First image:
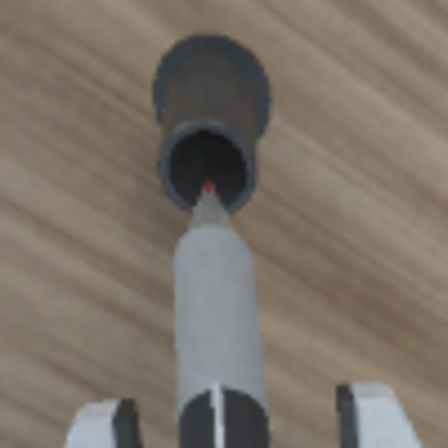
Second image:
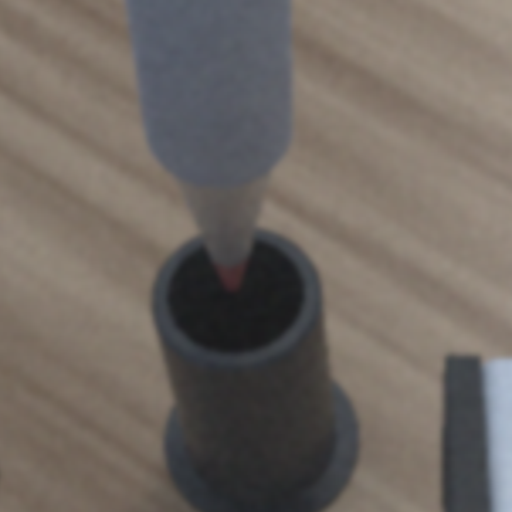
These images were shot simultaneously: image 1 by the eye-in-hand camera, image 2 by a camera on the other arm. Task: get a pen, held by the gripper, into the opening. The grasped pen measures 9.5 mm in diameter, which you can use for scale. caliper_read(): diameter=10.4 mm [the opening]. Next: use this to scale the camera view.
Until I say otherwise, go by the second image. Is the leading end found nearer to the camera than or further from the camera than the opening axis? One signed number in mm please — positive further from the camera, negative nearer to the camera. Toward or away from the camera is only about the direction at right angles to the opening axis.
-0.7
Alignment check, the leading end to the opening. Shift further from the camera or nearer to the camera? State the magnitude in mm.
further, 0.7 mm
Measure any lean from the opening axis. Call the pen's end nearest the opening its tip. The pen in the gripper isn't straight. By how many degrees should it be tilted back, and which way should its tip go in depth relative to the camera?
2°, tip toward the camera
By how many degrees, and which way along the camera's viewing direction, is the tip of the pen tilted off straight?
2° away from the camera
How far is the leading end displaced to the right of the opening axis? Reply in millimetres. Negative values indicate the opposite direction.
-0.1
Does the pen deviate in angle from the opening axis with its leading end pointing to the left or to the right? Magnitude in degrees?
left, 3°
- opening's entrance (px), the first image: (207, 171)
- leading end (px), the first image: (207, 185)
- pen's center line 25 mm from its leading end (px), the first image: (214, 287)
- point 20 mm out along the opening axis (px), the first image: (202, 245)
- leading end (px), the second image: (232, 285)
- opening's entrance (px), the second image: (235, 294)
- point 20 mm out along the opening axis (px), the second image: (206, 127)
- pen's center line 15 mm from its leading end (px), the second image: (222, 167)
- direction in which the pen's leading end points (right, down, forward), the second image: [-0.06, 0.39, 0.92]
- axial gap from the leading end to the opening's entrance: 2.4 mm
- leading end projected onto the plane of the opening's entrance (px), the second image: (235, 302)
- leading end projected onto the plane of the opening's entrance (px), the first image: (208, 177)
